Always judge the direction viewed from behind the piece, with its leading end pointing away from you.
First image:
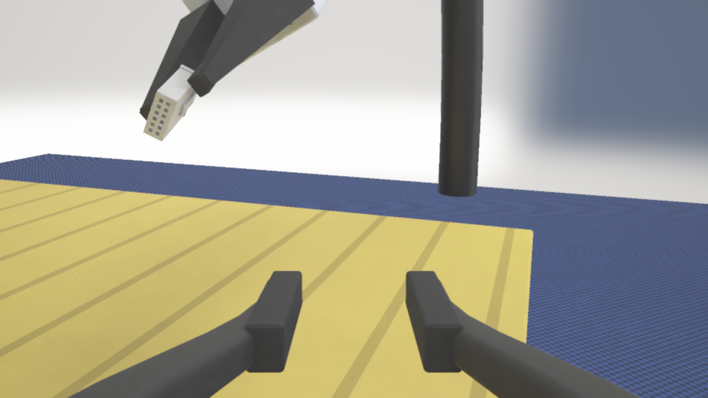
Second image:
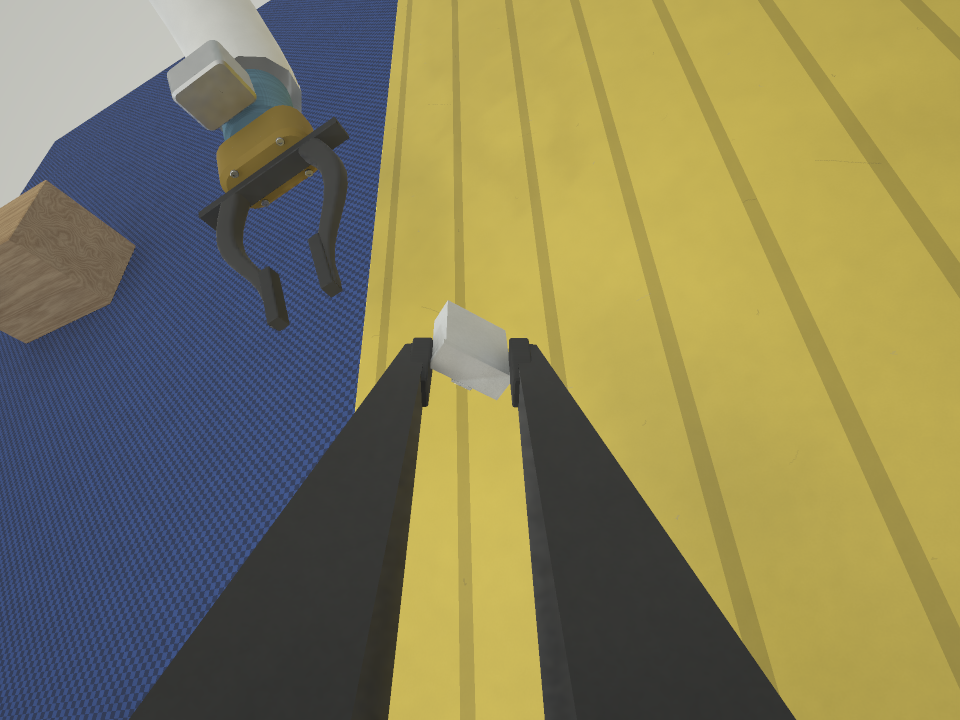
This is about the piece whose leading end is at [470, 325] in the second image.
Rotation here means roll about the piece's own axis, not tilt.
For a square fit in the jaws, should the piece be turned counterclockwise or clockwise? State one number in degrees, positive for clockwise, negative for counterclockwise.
-31

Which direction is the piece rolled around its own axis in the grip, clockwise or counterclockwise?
clockwise
